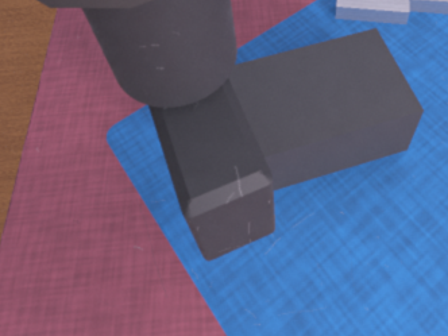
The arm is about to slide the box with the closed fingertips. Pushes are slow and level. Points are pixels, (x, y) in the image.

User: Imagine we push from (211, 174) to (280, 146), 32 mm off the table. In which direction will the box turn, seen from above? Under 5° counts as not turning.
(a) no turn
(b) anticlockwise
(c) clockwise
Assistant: b
